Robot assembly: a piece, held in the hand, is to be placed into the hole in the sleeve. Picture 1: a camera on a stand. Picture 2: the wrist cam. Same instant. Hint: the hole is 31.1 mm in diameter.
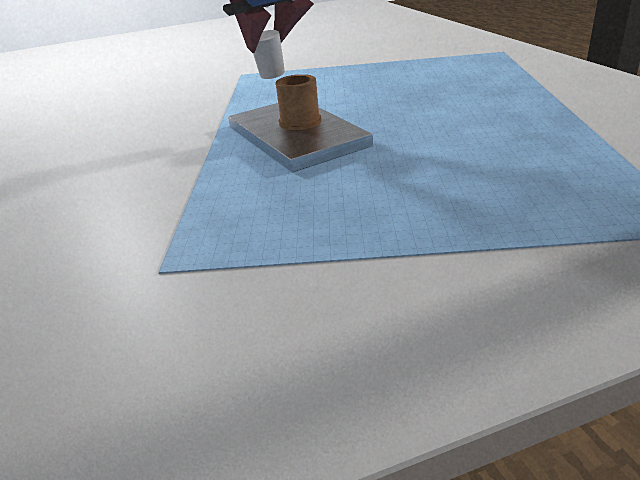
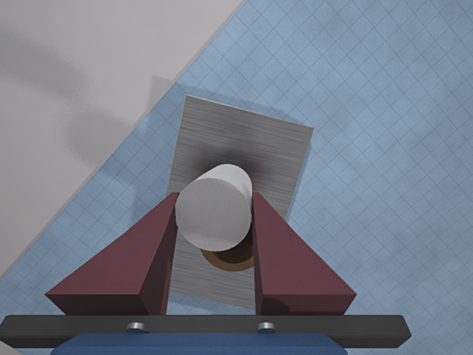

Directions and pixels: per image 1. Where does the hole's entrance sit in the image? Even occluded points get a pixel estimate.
(295, 80)
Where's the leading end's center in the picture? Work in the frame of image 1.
(272, 73)
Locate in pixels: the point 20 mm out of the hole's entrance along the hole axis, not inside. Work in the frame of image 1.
(293, 60)
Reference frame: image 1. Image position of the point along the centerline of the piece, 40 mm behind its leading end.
(264, 36)
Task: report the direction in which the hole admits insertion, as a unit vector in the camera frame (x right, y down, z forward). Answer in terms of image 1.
[0.09, 0.83, 0.55]
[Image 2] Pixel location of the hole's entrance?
(234, 240)
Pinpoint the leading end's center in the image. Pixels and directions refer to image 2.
(227, 188)
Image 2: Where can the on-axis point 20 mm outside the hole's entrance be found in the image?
(233, 257)
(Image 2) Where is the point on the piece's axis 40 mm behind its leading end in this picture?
(212, 215)
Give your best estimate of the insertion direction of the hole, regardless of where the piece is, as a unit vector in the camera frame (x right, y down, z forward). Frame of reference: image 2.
[0.00, -0.22, 0.97]
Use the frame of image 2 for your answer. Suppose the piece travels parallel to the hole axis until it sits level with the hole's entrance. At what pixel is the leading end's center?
(228, 186)
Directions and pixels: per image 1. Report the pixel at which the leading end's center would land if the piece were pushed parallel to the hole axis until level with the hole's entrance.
(272, 76)
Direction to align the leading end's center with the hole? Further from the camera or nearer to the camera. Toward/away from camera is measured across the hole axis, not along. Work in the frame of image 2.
further
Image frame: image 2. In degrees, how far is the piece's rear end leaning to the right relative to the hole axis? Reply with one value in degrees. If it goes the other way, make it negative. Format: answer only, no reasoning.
-7.1
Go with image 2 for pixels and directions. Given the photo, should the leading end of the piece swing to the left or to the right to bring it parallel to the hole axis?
left
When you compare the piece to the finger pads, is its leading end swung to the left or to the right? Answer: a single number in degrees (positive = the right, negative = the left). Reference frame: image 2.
7.2
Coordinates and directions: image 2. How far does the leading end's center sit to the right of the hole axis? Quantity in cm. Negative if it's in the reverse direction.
-0.53
